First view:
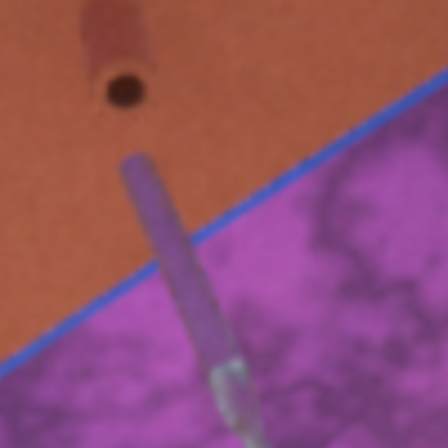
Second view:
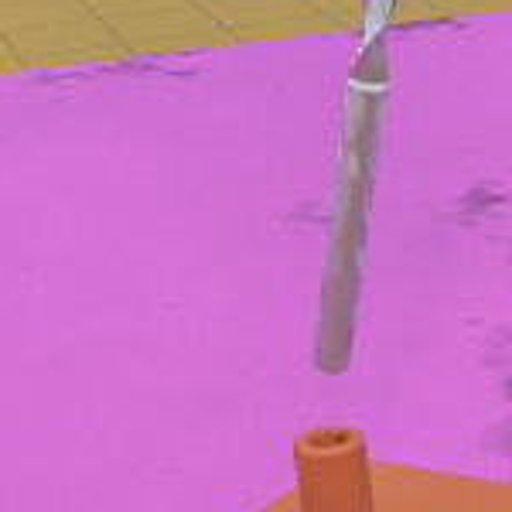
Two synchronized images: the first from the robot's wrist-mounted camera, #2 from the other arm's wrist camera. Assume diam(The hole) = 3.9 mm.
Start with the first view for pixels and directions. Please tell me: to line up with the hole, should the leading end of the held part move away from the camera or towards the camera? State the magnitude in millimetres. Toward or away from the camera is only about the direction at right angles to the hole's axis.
4 mm towards
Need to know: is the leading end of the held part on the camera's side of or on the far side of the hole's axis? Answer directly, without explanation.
Far side
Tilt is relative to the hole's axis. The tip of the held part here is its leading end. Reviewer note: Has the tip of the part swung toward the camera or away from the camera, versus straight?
The tip has swung 12.8° toward the camera.
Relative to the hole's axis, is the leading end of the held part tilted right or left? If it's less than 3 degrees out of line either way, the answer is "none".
Left
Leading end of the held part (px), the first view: (135, 165)
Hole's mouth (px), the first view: (126, 92)
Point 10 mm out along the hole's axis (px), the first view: (135, 138)
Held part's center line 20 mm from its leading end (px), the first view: (198, 308)
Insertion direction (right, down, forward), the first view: [-0.10, -0.65, 0.75]
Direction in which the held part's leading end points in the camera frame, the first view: [-0.27, -0.76, 0.59]
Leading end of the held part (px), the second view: (330, 366)
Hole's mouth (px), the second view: (328, 437)
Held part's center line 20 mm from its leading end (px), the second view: (356, 170)
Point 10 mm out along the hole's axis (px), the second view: (315, 341)
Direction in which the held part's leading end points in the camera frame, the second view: [-0.07, 0.89, 0.45]
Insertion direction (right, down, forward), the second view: [0.15, 0.94, 0.31]
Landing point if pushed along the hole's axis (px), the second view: (341, 449)
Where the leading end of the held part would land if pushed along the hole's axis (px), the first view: (127, 125)
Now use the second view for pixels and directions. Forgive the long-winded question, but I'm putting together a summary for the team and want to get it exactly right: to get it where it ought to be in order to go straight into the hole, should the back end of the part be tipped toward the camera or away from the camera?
Away
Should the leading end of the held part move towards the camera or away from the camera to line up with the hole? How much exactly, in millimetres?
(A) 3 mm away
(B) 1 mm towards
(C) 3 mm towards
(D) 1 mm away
A
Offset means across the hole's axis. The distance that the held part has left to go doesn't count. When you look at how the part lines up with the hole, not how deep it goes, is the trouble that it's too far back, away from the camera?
No
